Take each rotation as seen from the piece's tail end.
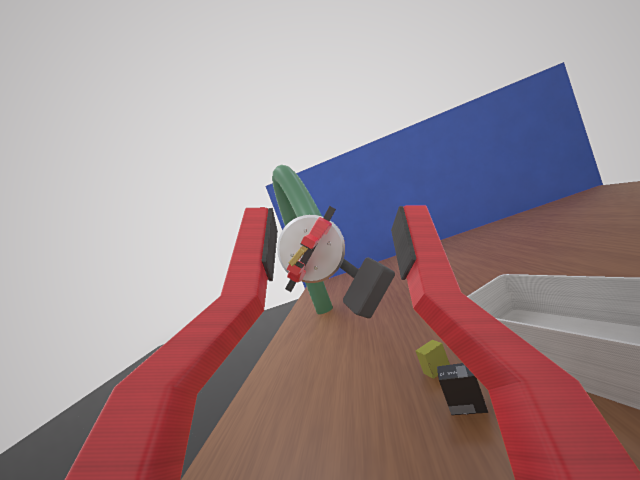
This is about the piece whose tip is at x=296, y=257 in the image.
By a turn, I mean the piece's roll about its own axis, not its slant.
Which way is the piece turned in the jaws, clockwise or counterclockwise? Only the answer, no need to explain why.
counterclockwise
